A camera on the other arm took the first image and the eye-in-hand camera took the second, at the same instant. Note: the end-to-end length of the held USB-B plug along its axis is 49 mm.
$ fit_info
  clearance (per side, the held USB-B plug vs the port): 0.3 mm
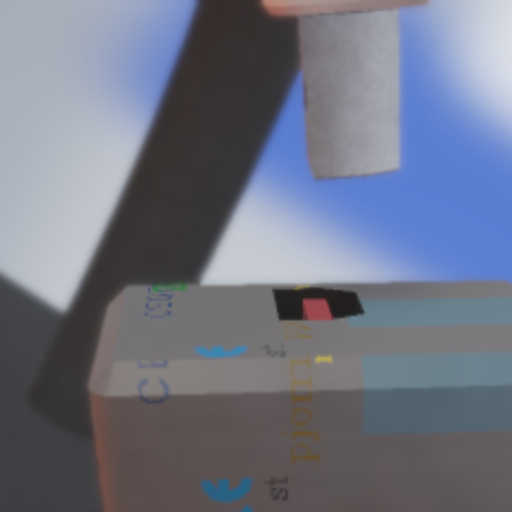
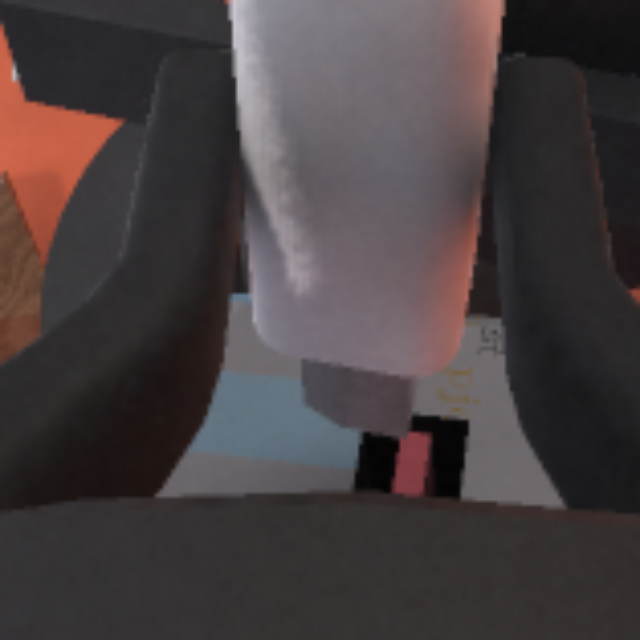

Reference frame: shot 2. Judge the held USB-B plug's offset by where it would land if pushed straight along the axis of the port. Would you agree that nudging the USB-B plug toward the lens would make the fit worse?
No
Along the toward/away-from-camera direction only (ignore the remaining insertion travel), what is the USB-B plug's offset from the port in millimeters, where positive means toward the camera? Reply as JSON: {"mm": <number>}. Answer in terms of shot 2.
{"mm": -1.0}
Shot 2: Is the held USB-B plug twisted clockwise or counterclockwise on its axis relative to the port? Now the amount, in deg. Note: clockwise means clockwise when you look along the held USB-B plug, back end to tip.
2.3° clockwise
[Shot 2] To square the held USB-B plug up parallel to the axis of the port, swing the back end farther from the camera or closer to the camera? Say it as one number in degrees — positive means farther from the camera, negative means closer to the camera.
0.9
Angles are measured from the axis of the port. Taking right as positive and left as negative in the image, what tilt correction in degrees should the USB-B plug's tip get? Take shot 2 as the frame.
4.4°
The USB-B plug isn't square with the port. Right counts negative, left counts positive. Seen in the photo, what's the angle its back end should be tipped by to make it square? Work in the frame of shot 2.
4.4°
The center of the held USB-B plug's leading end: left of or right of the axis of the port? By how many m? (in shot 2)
0.0025 m left
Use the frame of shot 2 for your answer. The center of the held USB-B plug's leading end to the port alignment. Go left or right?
Right
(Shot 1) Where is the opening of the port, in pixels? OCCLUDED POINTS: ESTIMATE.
(318, 303)
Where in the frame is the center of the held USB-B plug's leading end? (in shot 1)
(352, 167)
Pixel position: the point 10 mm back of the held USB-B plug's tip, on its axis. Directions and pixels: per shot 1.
(347, 34)
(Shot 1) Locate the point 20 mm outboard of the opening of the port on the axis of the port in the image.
(323, 61)
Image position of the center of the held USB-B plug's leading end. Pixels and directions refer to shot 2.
(364, 378)
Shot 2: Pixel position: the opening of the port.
(409, 467)
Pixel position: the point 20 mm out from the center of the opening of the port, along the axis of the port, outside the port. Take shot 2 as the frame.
(395, 324)
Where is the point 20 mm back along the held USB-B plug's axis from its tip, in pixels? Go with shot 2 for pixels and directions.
(367, 213)
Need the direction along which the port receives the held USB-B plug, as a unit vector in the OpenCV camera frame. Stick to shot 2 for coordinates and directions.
[0.07, 0.67, 0.74]
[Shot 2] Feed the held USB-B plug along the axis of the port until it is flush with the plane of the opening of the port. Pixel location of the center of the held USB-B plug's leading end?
(374, 459)
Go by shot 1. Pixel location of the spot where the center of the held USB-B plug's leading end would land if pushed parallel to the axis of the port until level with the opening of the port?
(347, 303)
